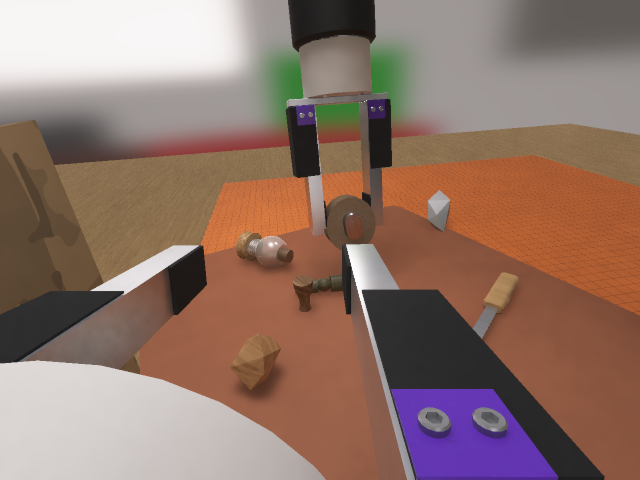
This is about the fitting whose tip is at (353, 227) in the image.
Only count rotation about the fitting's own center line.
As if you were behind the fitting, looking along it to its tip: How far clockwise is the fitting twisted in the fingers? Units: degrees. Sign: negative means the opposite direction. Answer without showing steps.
7
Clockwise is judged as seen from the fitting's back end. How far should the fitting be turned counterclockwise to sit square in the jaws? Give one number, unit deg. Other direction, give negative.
7
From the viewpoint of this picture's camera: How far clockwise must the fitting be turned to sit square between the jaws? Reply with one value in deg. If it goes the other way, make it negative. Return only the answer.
7
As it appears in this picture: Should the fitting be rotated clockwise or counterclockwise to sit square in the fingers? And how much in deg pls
7° clockwise
